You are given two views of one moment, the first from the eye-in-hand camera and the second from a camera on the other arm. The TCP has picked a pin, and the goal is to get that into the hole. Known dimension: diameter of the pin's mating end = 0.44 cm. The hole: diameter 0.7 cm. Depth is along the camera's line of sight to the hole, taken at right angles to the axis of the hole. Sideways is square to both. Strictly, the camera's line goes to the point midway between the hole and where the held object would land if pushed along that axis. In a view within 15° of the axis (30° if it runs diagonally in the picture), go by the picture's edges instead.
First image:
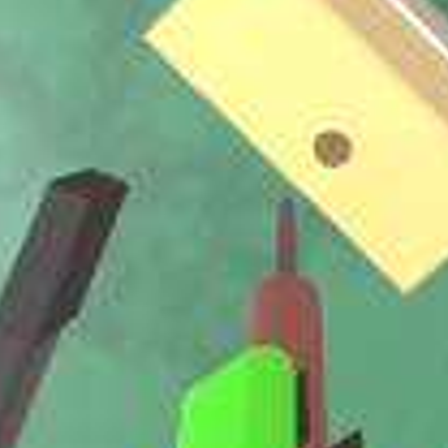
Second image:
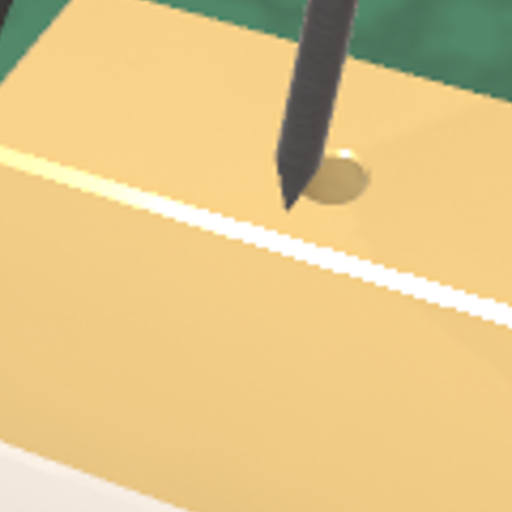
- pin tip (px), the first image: (287, 196)
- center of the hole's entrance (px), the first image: (332, 149)
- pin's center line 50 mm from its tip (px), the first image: (285, 334)
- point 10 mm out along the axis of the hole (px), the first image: (325, 166)
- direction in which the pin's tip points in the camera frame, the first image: [0.01, -0.40, 0.92]
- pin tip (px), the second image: (287, 207)
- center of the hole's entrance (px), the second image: (332, 176)
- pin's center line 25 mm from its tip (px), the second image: (330, 11)
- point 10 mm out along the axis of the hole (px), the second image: (332, 103)
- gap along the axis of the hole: 5.6 mm
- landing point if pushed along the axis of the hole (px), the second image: (288, 249)
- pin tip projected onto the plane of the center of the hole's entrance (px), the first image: (291, 186)
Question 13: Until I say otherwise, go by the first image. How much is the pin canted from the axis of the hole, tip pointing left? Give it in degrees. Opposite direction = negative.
9
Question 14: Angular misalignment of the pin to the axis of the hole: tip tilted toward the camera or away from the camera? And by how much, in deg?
0°
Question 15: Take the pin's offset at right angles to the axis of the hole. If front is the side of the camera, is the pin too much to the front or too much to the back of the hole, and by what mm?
Too much to the back, 9.8 mm.
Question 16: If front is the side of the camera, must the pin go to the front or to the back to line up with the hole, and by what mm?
To the front, 9.8 mm.
